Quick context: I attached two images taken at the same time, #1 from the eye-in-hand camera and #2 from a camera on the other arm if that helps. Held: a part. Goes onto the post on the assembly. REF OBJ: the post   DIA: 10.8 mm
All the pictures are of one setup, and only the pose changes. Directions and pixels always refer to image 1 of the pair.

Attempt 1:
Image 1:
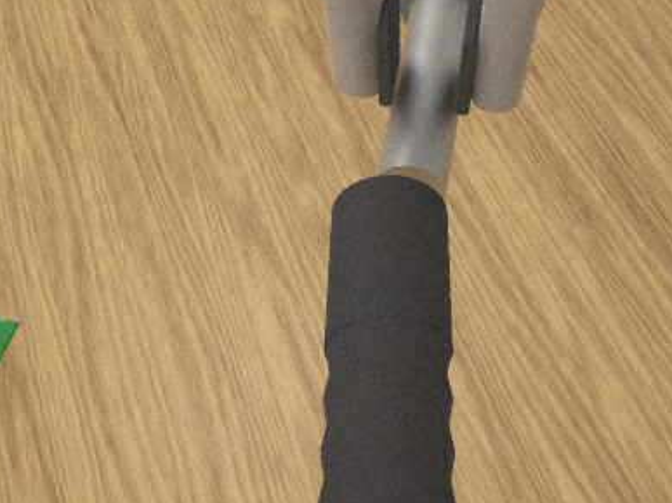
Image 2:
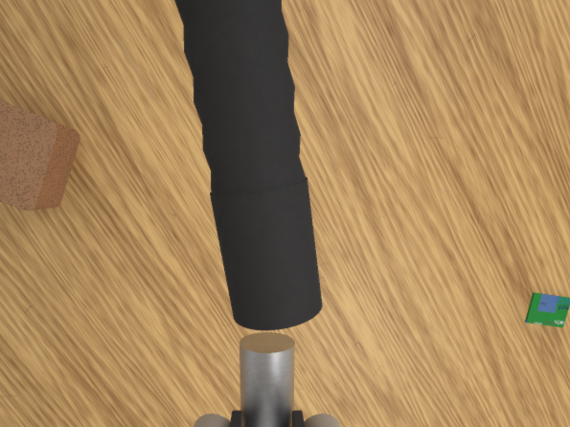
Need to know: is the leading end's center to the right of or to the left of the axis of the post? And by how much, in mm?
2.3 mm left

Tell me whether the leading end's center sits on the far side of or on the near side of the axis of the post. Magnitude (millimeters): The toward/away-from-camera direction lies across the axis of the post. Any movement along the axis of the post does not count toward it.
3.4 mm to the near side
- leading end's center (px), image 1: [389, 214]

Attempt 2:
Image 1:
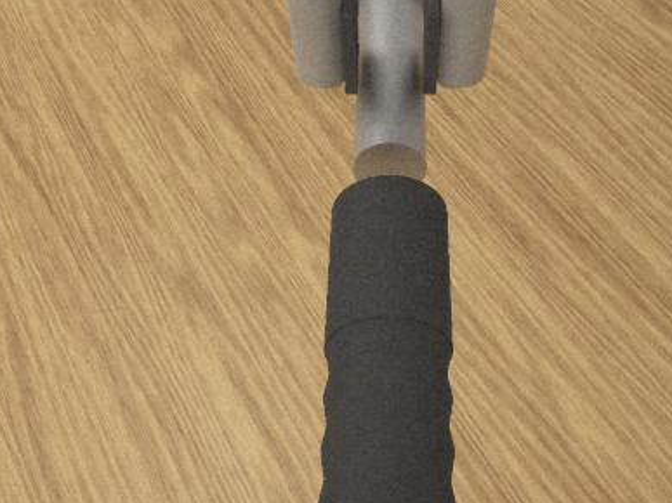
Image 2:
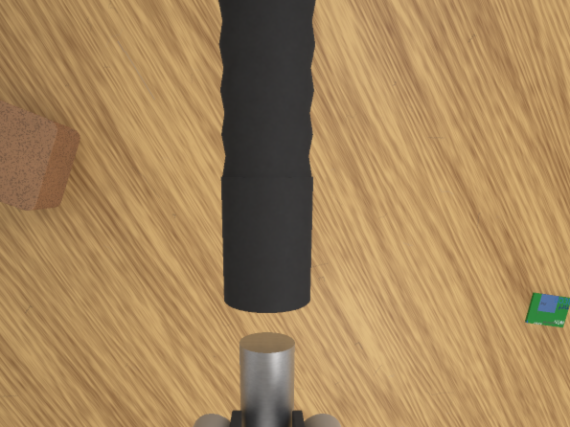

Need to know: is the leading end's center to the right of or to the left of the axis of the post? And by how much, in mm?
0.0 mm

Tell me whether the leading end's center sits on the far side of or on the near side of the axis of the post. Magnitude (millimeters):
0.0 mm
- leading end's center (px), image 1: [389, 214]

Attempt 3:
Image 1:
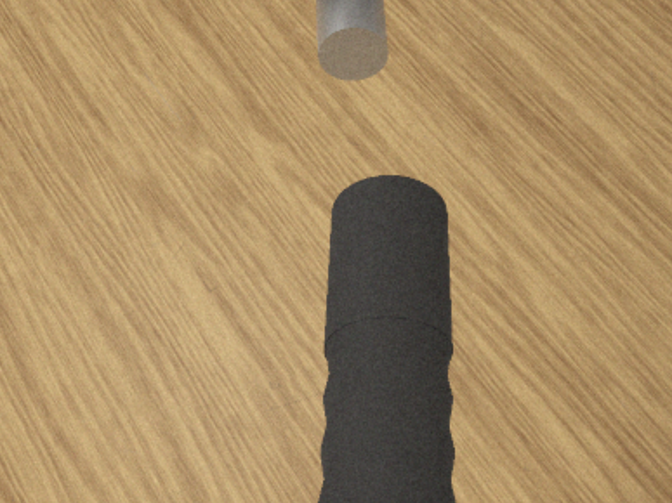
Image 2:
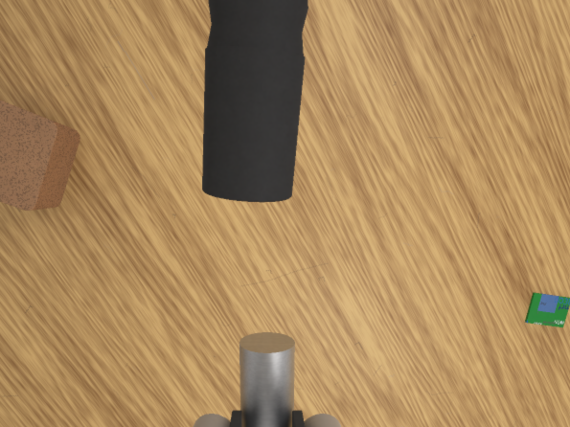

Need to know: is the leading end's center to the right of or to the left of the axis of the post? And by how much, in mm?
3.6 mm right

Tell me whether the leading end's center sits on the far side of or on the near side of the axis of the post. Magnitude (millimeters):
1.8 mm to the far side
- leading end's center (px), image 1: [389, 214]

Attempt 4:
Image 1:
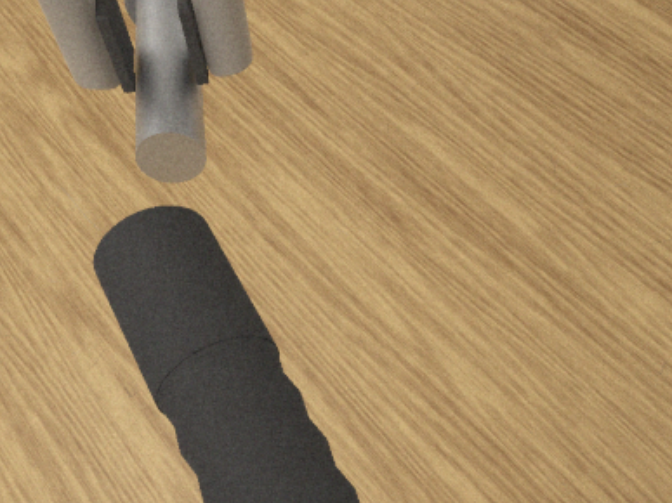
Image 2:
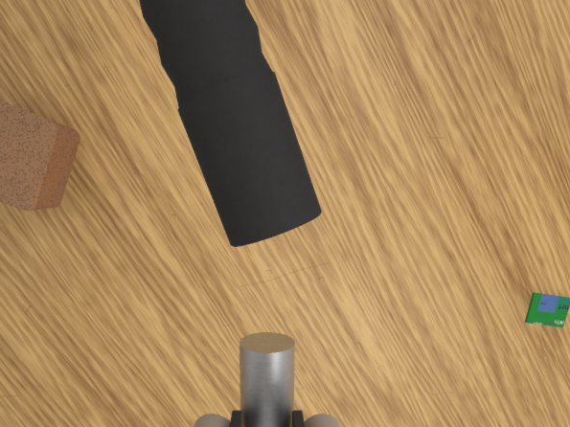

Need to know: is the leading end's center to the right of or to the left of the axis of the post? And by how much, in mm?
2.8 mm left

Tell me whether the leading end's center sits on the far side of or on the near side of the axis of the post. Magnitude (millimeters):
5.6 mm to the near side
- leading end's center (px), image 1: [152, 249]

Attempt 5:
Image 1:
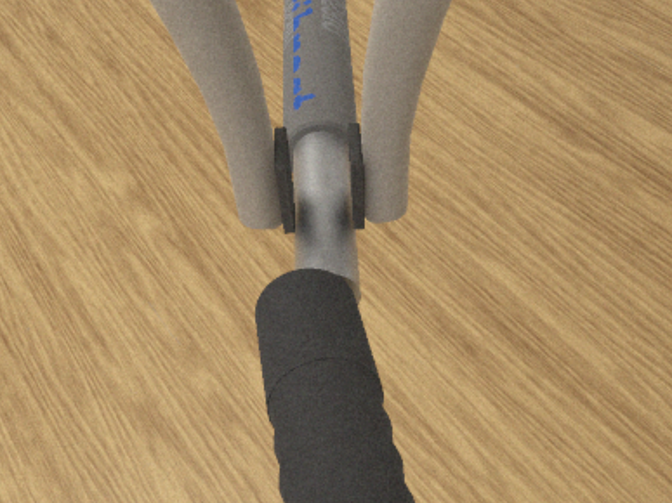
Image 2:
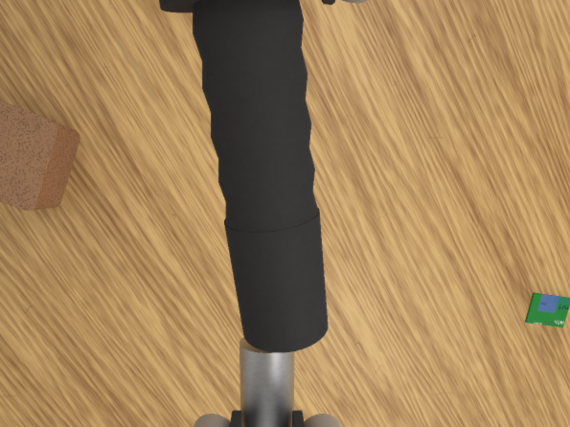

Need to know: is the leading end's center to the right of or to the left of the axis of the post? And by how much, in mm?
3.6 mm left

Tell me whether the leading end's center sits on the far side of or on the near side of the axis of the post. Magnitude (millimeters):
0.1 mm to the near side
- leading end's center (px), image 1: [306, 310]

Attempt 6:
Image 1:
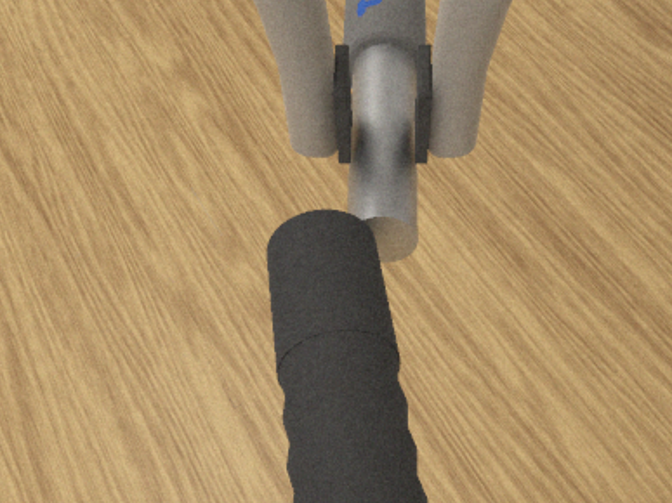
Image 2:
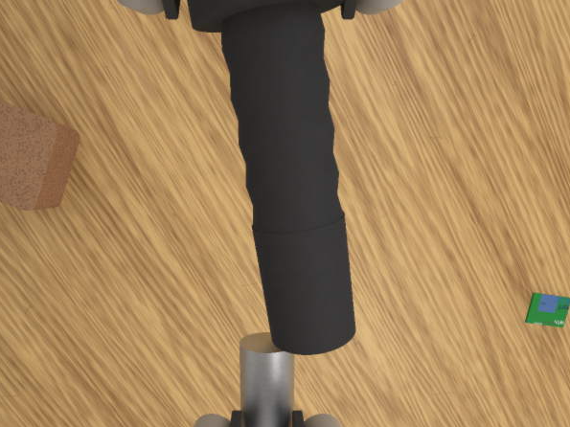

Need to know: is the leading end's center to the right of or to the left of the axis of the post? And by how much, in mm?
8.9 mm left

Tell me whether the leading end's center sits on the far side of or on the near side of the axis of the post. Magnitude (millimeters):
0.7 mm to the far side
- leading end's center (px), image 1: [321, 250]
